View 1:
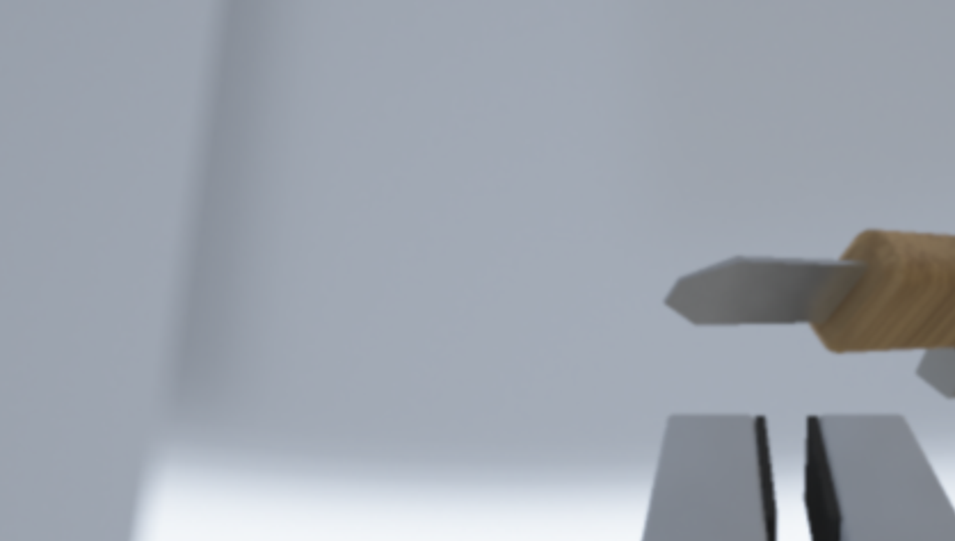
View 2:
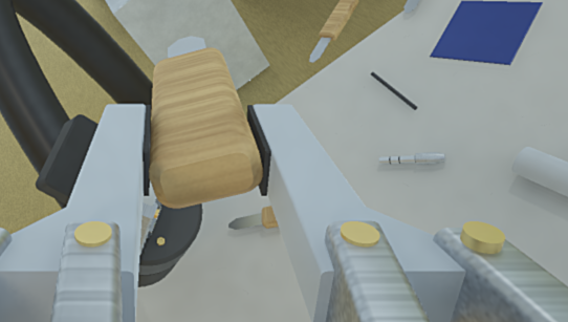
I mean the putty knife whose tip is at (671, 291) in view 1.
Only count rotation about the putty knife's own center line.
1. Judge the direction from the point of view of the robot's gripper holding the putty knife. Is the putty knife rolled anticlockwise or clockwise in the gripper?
anticlockwise
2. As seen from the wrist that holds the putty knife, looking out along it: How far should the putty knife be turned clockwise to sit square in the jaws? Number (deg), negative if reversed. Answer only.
15
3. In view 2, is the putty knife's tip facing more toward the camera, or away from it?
away
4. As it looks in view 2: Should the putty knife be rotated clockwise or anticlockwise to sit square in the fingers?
clockwise
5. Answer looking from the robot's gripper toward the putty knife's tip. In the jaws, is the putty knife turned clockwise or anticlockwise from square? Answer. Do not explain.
anticlockwise
